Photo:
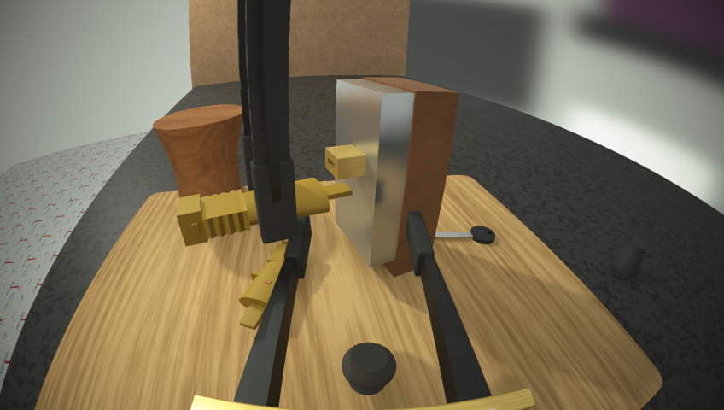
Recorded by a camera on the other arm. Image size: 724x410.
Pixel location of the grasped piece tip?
(348, 188)
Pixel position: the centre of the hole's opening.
(331, 163)
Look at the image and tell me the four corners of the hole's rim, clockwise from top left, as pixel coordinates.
(327, 157), (334, 163), (334, 169), (327, 162)
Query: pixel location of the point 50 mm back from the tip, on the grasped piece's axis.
(235, 210)
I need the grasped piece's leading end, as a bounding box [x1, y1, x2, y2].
[344, 182, 352, 194]
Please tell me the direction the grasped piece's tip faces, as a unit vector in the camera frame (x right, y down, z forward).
[0.88, -0.19, 0.44]
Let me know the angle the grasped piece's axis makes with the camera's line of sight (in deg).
66 degrees
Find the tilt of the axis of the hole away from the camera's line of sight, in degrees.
71 degrees
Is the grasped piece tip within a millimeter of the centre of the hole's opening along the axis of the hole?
yes
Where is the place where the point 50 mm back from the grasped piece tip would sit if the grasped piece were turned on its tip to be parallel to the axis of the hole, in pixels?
(235, 209)
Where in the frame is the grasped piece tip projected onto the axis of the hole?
(330, 163)
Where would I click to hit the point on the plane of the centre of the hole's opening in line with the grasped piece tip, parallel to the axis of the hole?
(348, 188)
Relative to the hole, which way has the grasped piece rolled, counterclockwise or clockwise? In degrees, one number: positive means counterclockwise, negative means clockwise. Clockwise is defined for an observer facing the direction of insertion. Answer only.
-1
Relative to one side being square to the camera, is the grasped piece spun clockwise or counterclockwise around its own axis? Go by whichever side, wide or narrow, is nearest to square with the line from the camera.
clockwise
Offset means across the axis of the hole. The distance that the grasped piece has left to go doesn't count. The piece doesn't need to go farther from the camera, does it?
Yes, it does.
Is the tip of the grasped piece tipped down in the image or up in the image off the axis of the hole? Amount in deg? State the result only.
0 degrees
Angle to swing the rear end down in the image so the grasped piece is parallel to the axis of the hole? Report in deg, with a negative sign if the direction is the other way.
0
